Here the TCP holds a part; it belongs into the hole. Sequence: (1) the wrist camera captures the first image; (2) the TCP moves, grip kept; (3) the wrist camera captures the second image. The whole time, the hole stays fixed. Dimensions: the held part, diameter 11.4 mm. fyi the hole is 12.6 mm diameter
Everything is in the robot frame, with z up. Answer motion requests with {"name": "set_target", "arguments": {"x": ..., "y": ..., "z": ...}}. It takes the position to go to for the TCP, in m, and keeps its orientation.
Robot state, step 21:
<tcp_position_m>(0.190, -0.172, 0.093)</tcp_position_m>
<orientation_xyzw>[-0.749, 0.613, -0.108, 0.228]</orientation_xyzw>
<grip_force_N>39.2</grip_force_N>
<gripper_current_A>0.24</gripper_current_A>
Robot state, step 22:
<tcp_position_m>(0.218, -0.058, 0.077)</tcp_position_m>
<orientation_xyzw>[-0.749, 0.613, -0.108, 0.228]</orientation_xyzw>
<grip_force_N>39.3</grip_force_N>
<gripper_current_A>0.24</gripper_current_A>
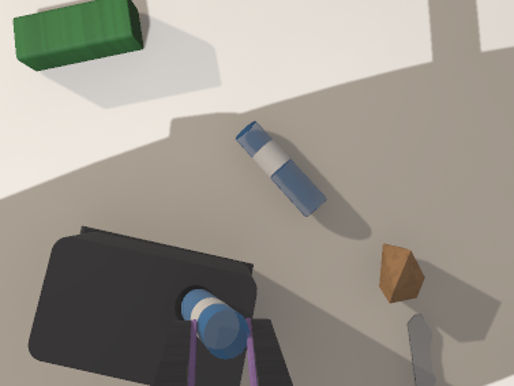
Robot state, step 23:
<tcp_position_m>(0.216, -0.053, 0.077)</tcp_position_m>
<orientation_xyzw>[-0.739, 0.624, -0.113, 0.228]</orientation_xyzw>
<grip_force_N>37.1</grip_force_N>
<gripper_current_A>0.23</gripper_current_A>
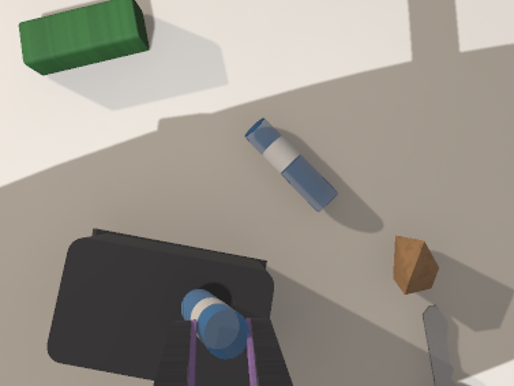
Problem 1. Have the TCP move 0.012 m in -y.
{"name": "set_target", "arguments": {"x": 0.216, "y": -0.065, "z": 0.077}}

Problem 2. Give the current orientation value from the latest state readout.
[-0.739, 0.624, -0.113, 0.228]

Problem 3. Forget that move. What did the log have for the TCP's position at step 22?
(0.218, -0.058, 0.077)

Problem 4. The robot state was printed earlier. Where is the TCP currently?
(0.216, -0.053, 0.077)
